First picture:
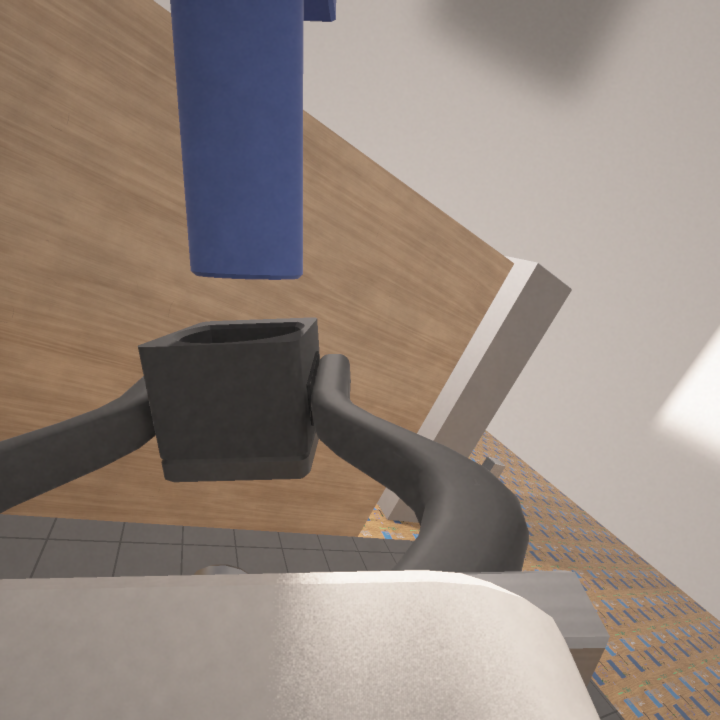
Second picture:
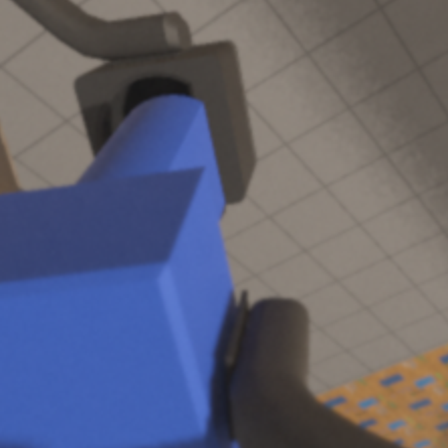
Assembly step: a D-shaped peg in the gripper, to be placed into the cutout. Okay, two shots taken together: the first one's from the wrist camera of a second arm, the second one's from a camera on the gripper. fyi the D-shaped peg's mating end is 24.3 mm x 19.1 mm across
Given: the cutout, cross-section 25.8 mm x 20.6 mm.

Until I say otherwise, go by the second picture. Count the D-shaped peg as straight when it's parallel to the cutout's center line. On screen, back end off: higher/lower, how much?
Lower, 4.7°

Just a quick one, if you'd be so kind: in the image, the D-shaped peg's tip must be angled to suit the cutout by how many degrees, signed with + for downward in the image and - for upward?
+4.7°

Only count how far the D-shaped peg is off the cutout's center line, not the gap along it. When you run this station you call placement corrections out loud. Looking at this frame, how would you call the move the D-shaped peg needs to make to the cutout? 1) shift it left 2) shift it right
1

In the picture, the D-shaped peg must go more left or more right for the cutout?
More left
